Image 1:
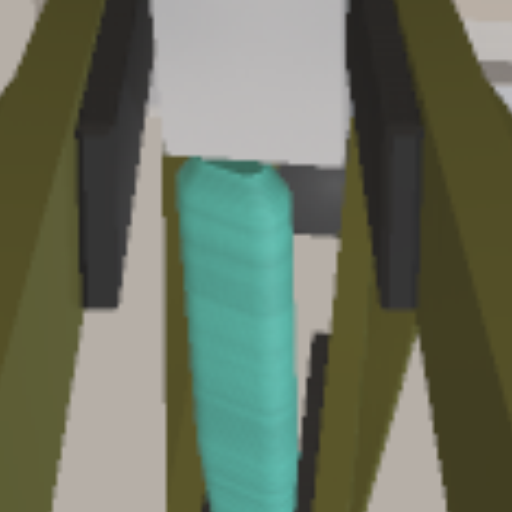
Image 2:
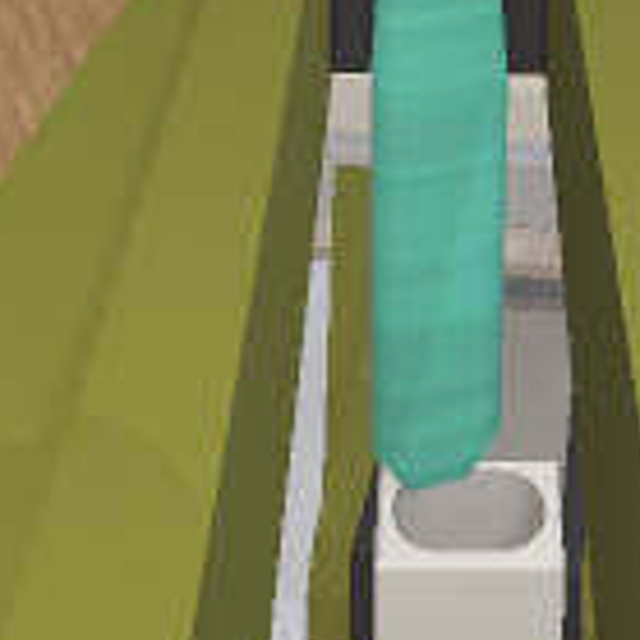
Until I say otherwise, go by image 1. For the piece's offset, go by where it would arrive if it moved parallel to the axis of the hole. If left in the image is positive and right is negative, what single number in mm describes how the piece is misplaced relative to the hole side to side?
+2.8 mm
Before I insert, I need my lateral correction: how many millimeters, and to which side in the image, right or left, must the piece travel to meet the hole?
2.8 mm, right
